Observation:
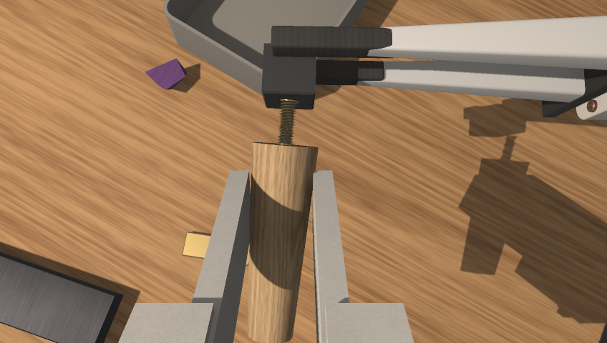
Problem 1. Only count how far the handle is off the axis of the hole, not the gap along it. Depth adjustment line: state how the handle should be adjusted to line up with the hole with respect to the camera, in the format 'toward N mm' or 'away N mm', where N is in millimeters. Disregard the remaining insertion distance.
away 10 mm
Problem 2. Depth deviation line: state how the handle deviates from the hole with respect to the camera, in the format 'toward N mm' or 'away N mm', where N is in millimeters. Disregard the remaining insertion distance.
toward 10 mm
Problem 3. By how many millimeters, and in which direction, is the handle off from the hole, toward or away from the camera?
10 mm toward the camera
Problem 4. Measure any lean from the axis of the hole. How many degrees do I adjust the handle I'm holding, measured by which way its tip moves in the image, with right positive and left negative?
-2°
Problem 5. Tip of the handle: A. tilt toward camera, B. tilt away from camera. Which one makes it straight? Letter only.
B
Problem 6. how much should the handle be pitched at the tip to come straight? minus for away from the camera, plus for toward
-13°
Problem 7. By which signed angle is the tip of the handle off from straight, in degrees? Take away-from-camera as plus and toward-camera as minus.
-13°
